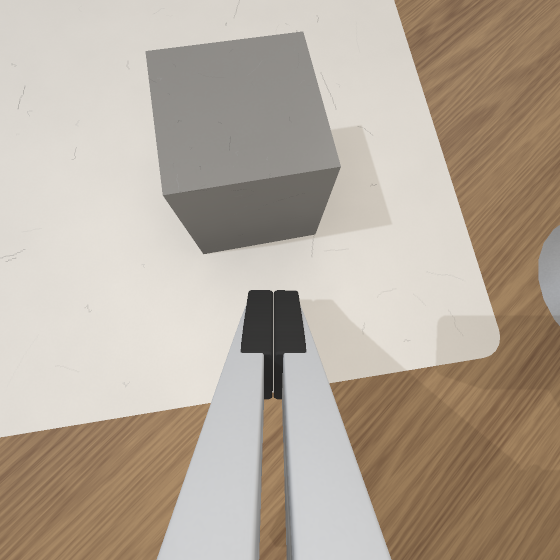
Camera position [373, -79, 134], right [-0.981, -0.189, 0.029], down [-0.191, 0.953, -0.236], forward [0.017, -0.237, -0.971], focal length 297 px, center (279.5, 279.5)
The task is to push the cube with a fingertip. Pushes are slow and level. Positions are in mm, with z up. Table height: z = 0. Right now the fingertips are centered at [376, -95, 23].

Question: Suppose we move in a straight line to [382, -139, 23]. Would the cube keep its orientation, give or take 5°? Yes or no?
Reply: No

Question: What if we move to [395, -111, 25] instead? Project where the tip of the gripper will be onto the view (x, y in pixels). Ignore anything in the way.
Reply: [231, 256]
